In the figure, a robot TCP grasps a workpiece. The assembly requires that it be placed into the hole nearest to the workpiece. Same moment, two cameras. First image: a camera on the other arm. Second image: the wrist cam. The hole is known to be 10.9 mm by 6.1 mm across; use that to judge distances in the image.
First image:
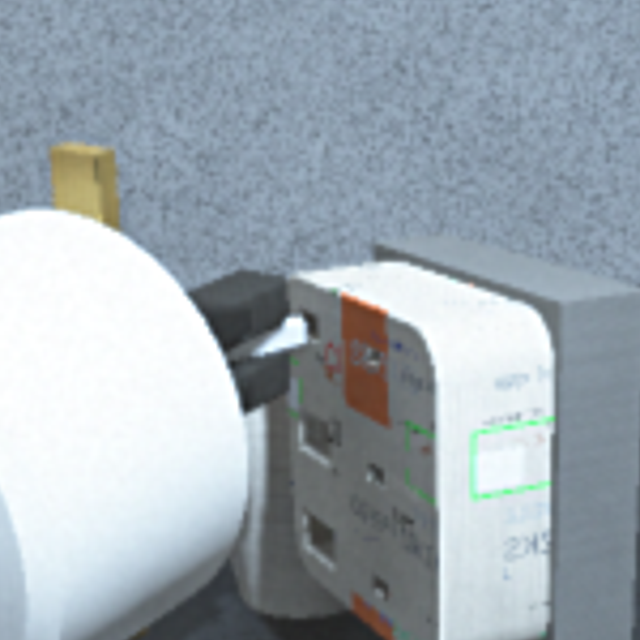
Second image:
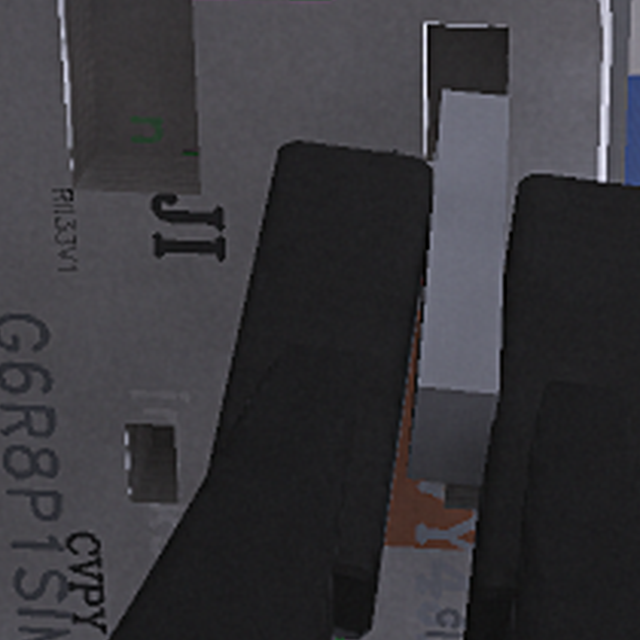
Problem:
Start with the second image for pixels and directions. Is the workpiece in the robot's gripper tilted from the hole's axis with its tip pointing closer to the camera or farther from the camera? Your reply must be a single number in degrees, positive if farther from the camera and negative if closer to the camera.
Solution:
-21
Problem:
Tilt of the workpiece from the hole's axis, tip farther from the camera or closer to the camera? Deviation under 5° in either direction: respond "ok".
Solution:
Closer
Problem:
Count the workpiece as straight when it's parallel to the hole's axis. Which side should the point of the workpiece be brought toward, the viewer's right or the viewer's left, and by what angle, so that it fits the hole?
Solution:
The viewer's right, 4°
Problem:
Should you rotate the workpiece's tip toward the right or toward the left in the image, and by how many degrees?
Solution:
Toward the right, 4°
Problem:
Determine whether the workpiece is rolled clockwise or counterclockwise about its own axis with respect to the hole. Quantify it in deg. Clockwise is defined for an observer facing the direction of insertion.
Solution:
Clockwise, 6°
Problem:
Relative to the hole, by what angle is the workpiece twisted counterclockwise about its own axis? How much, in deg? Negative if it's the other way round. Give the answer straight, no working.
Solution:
-6
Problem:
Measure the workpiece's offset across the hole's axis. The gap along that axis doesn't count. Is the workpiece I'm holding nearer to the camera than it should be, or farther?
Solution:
It's farther than it should be.
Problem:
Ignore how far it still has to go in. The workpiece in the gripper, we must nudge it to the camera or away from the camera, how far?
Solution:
To the camera, 1 mm.
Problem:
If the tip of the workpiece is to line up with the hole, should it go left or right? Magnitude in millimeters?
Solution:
Left, 1 mm
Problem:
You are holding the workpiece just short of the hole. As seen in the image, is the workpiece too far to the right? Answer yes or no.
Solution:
Yes
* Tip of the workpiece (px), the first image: (289, 327)
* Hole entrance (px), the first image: (309, 325)
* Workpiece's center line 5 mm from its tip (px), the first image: (273, 331)
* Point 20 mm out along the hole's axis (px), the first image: (226, 337)
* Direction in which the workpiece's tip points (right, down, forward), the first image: [0.71, -0.29, 0.64]
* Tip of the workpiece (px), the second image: (469, 140)
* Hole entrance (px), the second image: (465, 94)
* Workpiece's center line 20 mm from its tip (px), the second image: (455, 370)
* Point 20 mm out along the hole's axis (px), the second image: (445, 215)
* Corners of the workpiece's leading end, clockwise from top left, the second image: (442, 89), (509, 96), (495, 189), (431, 182)
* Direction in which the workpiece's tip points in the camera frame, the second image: [0.07, -0.62, 0.78]
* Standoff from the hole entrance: 5 mm
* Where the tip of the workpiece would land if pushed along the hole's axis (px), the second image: (473, 111)
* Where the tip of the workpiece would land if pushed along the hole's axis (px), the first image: (311, 324)
